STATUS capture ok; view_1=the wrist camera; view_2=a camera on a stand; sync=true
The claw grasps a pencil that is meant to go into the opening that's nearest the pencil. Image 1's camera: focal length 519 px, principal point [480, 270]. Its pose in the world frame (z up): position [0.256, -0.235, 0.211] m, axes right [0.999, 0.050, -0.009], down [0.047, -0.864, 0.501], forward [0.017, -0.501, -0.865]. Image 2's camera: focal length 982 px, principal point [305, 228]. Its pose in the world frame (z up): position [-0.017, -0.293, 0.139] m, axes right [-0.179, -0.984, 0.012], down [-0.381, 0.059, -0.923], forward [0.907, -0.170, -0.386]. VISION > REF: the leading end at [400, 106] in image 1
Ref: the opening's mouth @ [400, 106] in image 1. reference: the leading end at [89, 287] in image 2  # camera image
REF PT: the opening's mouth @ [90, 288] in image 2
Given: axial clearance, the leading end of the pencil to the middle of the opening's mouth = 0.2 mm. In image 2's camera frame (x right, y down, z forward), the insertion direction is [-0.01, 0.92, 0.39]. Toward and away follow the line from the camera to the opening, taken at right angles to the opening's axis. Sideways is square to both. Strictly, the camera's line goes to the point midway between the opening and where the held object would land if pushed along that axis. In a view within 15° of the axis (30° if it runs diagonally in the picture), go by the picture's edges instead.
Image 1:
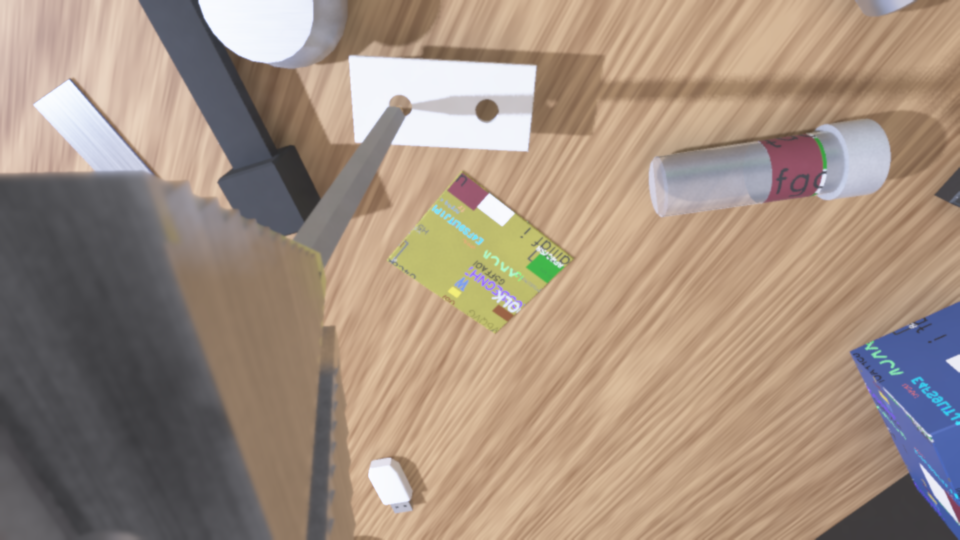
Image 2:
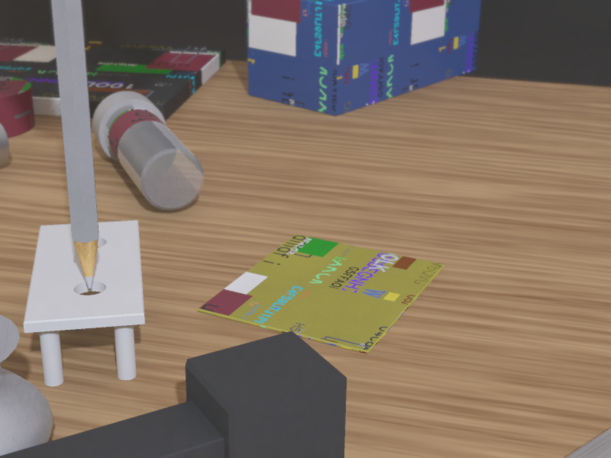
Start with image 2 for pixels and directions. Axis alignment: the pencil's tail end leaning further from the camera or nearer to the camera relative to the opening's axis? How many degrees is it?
0 degrees
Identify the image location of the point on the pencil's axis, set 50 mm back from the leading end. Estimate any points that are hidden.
[75, 107]
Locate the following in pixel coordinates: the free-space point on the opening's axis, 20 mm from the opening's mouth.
[84, 219]
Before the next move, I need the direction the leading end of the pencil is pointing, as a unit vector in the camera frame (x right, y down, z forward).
[-0.01, 0.92, 0.39]
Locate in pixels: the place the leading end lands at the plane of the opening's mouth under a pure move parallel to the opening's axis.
[89, 288]
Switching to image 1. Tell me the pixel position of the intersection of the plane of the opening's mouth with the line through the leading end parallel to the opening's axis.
[400, 106]
